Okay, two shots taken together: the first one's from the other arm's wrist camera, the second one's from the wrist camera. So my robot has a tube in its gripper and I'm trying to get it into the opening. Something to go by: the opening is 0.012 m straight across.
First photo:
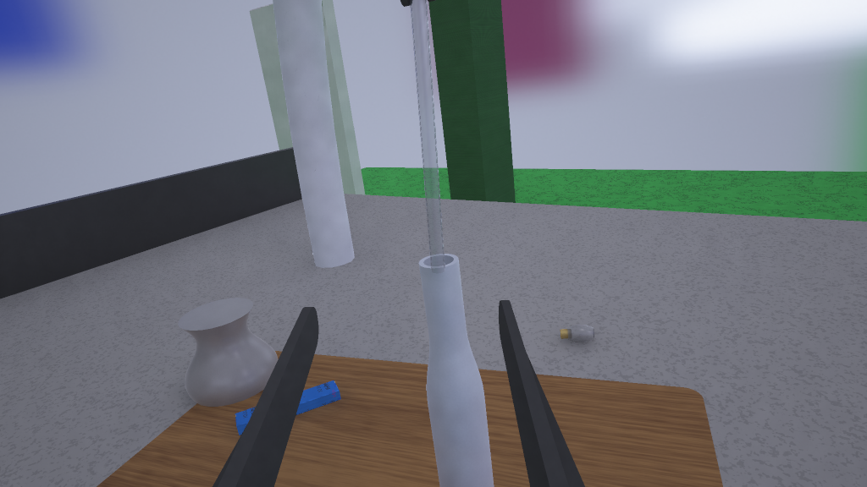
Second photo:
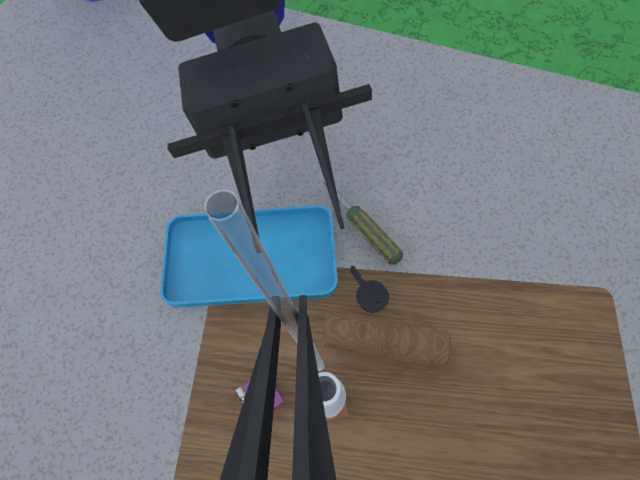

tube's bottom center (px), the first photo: (438,270)
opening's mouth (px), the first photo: (438,260)
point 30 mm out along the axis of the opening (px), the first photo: (429,186)
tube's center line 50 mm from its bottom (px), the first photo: (428,134)
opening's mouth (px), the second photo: (324,388)
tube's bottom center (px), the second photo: (319,365)
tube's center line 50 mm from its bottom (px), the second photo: (307,346)
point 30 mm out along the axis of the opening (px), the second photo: (322,383)
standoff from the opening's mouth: 0.3 mm
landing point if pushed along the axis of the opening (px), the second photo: (319,365)
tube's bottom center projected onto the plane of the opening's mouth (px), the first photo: (438,271)
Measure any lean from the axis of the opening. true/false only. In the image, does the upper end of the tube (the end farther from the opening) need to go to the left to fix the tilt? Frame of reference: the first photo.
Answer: true
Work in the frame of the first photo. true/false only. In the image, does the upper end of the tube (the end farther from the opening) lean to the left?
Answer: false
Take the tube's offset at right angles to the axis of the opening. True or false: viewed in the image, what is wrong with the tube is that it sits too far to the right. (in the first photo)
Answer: False
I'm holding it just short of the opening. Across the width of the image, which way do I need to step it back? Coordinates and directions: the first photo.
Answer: To the right.
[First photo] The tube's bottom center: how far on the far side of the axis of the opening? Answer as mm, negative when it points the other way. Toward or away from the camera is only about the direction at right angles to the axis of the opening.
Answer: -11.1
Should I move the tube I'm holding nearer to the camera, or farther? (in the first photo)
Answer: I should move it farther.
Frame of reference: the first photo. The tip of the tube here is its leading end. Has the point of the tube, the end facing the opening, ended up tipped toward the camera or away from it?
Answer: Away from it
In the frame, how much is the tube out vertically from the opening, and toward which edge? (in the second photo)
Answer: 10.9 mm, toward the top edge
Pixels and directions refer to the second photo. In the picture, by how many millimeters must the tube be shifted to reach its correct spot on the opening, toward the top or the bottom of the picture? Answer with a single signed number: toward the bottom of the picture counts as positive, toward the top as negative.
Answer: +10.9 mm
